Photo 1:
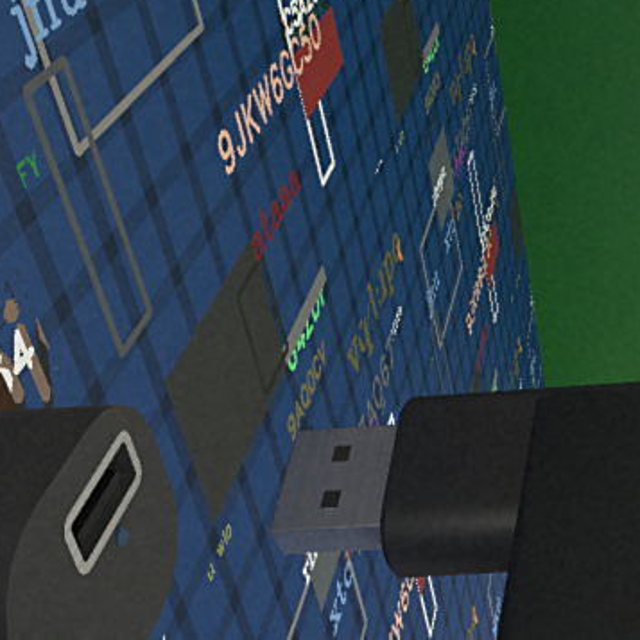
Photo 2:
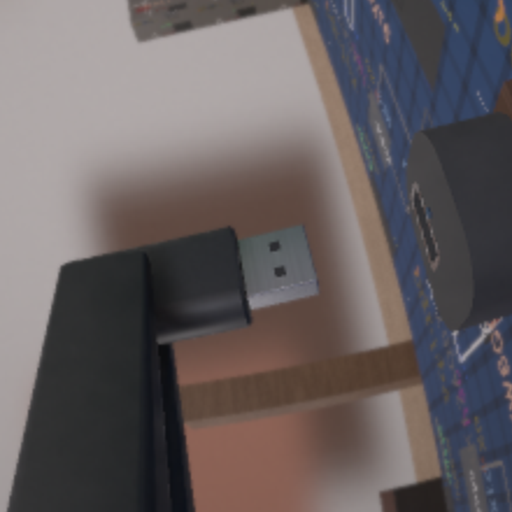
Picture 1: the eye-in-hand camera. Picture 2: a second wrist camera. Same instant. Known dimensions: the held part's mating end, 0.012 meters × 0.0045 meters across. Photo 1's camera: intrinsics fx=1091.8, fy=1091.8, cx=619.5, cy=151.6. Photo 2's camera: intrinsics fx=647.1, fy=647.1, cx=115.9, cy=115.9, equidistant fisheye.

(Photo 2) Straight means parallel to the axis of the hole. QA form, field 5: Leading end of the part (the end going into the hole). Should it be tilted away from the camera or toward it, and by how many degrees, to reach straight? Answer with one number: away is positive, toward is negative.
2°
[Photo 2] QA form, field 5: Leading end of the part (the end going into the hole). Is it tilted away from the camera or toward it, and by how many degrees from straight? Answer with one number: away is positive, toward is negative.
-2°
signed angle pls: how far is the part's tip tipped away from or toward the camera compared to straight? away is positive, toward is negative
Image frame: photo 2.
-2°
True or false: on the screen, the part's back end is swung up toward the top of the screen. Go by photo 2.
False
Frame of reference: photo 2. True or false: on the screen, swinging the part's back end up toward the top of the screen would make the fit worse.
False
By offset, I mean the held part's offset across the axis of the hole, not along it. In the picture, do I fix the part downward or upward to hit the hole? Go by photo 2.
Fix it upward in the picture.
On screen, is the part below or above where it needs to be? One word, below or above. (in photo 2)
below
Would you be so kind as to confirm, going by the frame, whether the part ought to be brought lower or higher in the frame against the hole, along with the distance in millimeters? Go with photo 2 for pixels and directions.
Higher, 0.9 mm
